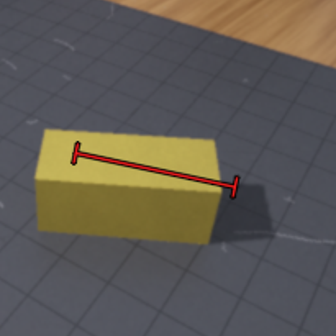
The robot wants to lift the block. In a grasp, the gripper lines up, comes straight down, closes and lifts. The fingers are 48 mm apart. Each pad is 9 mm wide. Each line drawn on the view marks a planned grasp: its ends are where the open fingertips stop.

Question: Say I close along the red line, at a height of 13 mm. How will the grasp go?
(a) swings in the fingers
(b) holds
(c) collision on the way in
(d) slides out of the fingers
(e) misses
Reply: c
